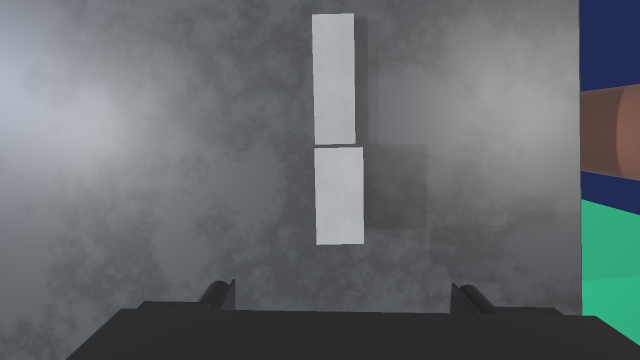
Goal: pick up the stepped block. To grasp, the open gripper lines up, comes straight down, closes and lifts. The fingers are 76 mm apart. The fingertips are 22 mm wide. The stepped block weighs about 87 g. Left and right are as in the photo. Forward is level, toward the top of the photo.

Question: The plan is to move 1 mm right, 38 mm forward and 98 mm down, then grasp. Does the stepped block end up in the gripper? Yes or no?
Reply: Yes

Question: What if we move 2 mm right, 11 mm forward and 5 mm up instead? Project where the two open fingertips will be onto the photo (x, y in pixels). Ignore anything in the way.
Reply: (237, 284) and (461, 288)

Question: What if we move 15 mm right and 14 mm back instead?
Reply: (279, 345) and (490, 348)
